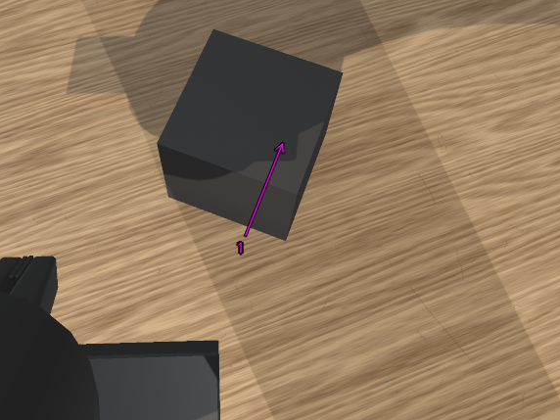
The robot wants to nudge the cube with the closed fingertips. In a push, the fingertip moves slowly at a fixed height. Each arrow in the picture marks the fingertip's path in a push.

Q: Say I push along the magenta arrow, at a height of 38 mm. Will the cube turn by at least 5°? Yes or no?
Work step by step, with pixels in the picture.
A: The push goes from (245, 235) to (282, 143).
In the picture, it goes mostly up.
The center of mass is at (250, 138). Projected to the push's height, it's at (251, 132).
The push's line passes right of the center of mass.
Pushing up, right of the center of mass, turns it counterclockwise.
Answer: Yes
